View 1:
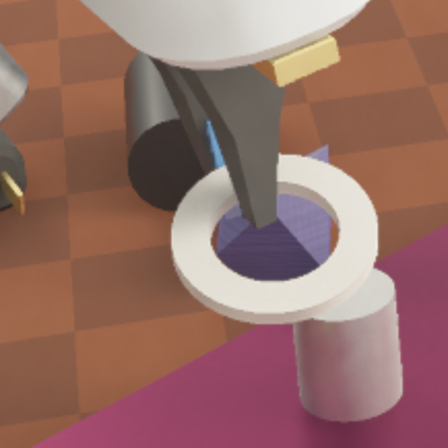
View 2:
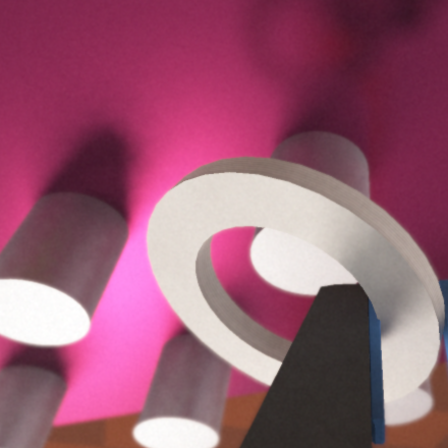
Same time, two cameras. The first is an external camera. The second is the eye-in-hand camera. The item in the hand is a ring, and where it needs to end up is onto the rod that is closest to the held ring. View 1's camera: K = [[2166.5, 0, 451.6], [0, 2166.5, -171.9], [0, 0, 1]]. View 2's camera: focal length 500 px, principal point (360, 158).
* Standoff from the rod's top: 18.7 mm
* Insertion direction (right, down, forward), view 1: [0.06, 0.94, 0.32]
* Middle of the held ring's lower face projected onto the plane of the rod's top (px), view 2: (303, 201)
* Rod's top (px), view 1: (342, 292)
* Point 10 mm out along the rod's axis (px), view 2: (308, 298)
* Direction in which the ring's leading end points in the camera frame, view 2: [0.32, -0.52, 0.79]

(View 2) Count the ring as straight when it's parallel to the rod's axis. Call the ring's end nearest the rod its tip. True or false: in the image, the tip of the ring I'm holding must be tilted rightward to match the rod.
False

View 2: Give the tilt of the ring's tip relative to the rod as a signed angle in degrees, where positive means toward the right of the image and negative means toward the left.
+20°
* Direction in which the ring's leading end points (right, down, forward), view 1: [-0.03, 0.78, 0.62]

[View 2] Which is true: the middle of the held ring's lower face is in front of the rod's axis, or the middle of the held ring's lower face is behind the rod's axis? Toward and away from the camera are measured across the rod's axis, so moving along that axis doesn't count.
In front

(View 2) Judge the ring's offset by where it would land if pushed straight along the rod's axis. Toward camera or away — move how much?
15.6 mm away from the camera.
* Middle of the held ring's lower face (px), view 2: (295, 284)
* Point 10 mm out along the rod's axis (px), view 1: (339, 255)
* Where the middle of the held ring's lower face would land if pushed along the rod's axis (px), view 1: (282, 313)
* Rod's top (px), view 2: (311, 257)
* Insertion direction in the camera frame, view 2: [-0.02, -0.62, 0.78]
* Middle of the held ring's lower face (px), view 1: (275, 242)

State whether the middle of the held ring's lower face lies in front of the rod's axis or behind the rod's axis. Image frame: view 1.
In front

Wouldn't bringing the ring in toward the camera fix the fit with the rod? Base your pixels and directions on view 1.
No
